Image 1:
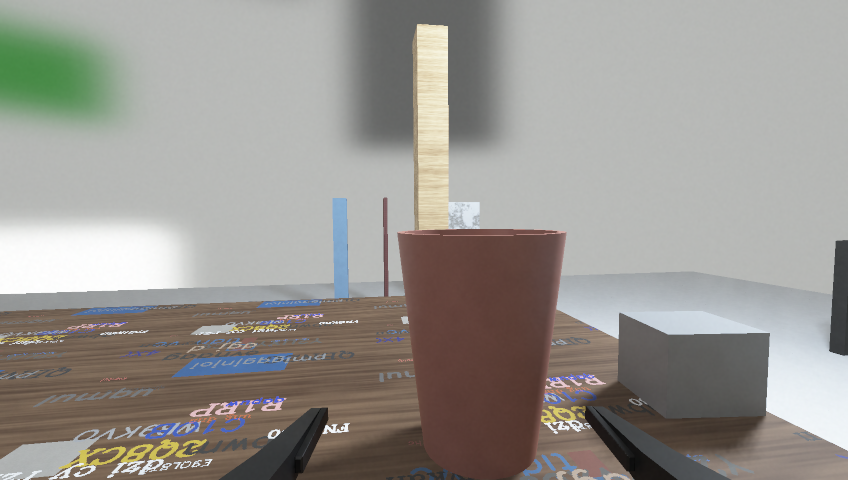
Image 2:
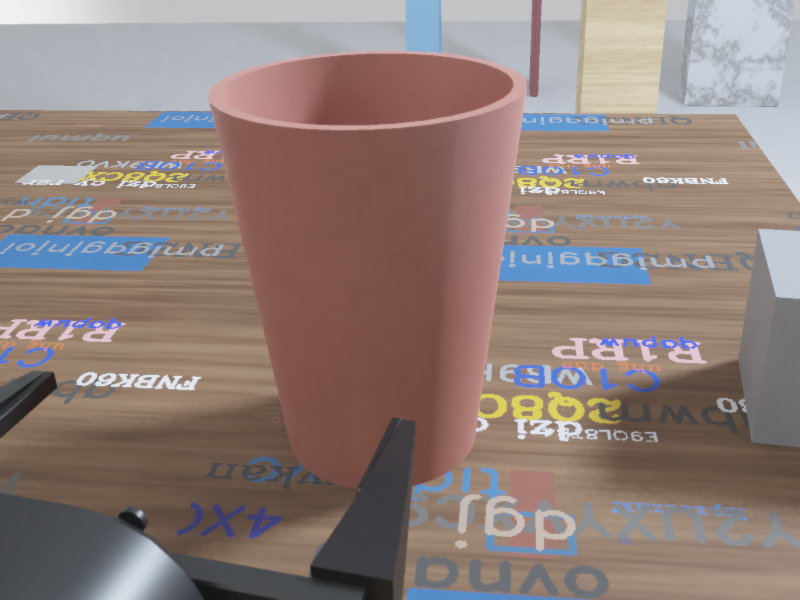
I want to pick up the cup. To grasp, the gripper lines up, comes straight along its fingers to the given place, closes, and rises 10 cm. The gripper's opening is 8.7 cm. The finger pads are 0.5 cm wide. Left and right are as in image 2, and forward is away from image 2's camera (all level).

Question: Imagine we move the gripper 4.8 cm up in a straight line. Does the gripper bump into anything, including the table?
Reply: No.
